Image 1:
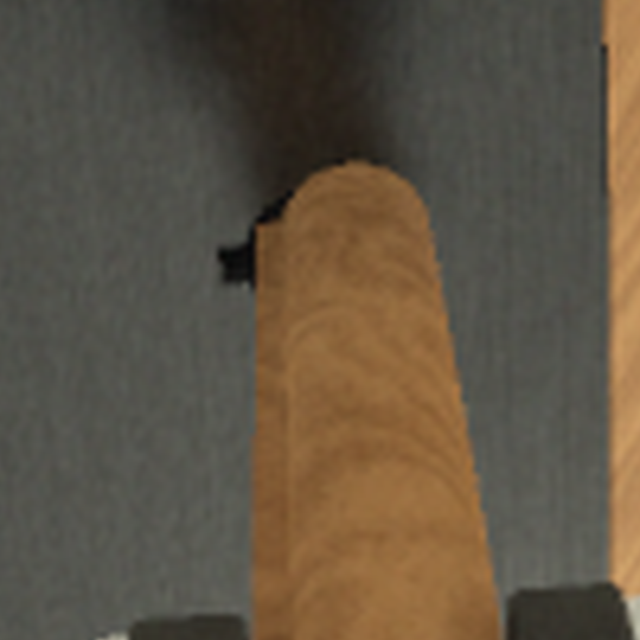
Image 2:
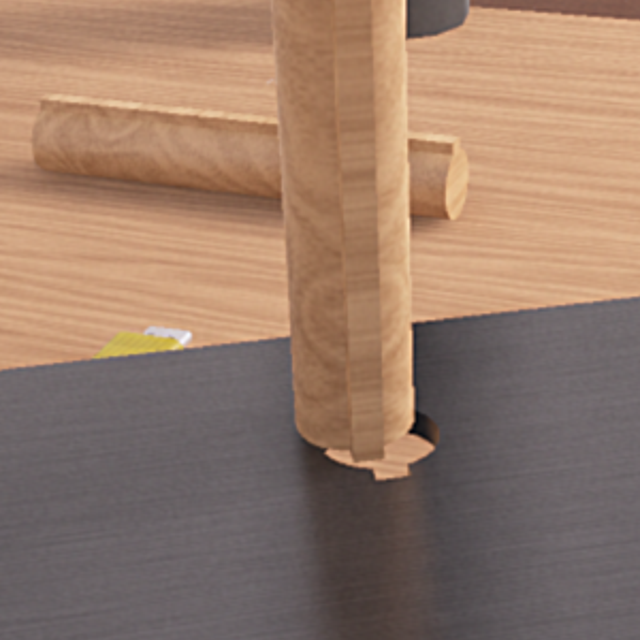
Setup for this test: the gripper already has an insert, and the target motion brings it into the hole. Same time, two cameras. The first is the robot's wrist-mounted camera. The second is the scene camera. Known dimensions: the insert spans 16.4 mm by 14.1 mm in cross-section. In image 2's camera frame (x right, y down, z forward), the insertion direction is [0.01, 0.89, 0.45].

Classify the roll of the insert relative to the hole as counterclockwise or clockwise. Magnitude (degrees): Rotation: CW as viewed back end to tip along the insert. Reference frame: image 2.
counterclockwise, 1 deg

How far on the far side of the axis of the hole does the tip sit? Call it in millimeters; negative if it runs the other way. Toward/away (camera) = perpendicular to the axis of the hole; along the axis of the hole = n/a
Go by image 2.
3.3

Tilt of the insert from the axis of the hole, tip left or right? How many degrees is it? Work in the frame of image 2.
0 deg

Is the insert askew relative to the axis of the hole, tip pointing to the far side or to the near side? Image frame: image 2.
far side
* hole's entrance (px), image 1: (318,257)
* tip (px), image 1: (355,233)
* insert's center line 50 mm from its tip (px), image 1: (381,487)
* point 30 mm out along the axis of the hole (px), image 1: (341,395)
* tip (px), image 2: (354,418)
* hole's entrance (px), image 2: (379,435)
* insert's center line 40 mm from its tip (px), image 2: (342,110)
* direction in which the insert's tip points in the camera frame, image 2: [0.00, 0.87, 0.49]
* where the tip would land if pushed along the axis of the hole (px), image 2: (354,422)
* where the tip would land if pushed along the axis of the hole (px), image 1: (355,231)
